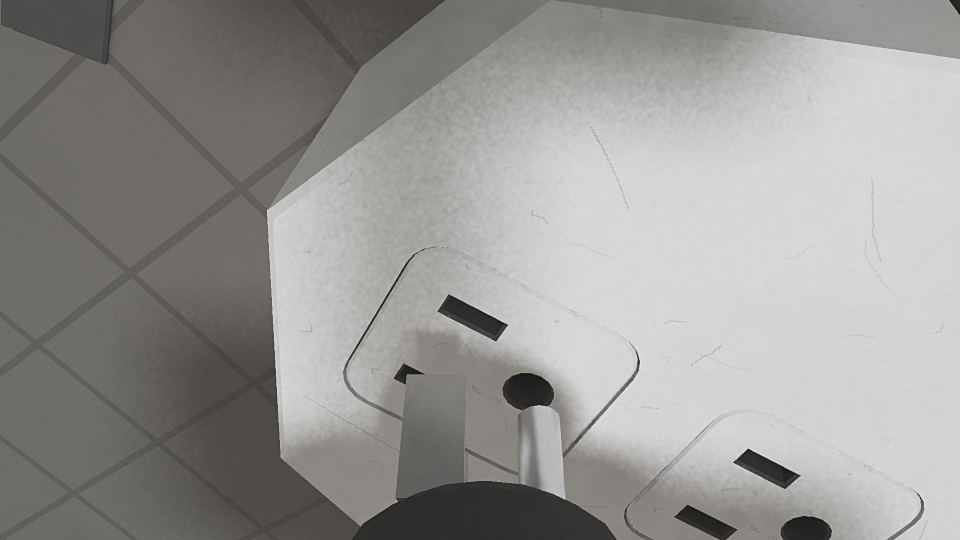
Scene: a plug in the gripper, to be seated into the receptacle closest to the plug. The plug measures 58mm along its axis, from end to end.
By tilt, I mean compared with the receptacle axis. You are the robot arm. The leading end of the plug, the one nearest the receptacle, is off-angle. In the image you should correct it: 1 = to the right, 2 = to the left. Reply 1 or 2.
1
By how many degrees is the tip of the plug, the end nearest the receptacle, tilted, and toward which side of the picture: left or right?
9° to the left
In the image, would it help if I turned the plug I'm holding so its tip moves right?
Yes
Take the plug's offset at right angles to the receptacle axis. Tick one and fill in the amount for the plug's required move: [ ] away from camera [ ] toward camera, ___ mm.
Away from camera, 2.4 mm
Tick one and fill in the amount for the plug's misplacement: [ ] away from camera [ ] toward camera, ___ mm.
Toward camera, 2.4 mm
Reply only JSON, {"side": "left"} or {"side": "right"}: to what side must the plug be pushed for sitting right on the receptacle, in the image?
{"side": "left"}
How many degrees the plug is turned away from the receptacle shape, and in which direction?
28° counterclockwise
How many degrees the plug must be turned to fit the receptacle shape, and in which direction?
28° clockwise
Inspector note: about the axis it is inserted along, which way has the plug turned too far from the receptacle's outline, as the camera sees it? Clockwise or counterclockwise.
counterclockwise
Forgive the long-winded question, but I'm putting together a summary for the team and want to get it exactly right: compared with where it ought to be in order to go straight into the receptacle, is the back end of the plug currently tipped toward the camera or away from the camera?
Away
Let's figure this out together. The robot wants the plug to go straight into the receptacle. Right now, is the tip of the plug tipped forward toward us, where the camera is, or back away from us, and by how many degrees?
Forward toward us, 3 degrees.
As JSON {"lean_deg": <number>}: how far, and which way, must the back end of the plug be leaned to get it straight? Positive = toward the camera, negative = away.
{"lean_deg": 3}
